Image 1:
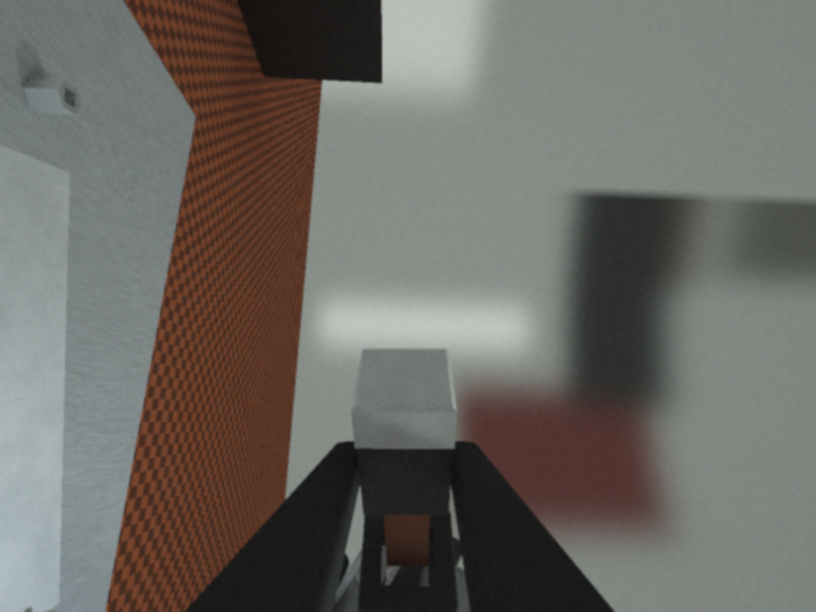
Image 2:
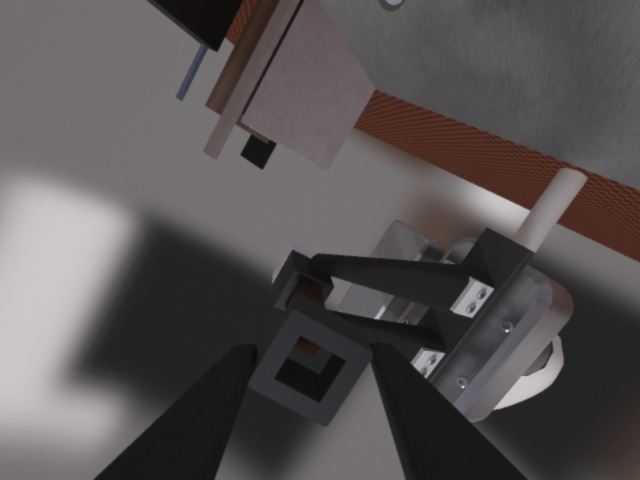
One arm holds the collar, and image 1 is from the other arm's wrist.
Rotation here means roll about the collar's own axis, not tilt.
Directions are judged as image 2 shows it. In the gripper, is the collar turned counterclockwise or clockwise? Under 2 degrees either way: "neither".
Clockwise
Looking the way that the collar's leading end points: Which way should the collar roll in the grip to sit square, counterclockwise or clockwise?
Counterclockwise
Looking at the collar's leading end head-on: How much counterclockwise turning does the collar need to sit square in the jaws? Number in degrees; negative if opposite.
-31
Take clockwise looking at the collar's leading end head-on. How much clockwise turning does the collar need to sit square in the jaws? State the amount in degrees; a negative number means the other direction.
31
